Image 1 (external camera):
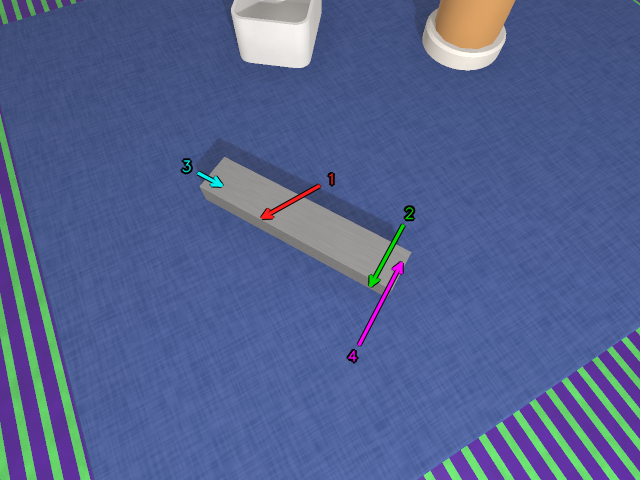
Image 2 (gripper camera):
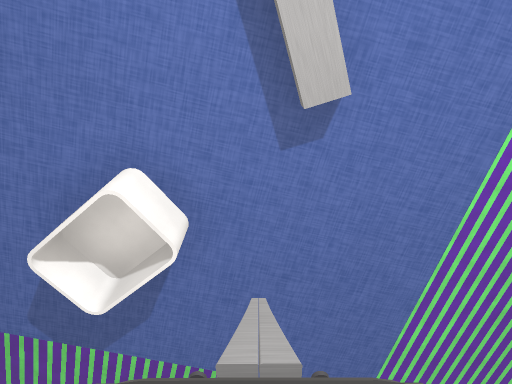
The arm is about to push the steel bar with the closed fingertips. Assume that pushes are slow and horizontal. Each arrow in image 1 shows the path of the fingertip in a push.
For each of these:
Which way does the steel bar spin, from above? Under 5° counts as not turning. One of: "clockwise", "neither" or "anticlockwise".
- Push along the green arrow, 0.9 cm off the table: clockwise
